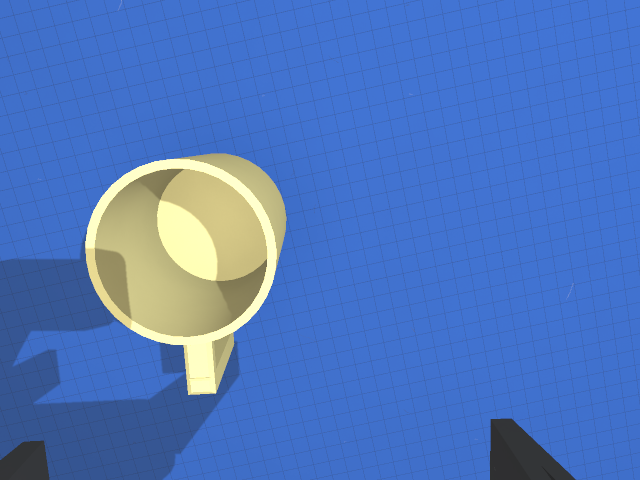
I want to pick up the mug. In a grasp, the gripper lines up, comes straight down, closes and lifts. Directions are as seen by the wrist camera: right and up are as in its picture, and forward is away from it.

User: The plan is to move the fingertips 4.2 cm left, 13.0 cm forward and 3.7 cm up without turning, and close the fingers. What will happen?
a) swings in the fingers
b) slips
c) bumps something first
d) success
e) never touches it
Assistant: d

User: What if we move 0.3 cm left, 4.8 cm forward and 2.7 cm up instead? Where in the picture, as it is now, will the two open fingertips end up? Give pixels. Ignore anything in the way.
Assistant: (125, 308) and (427, 294)
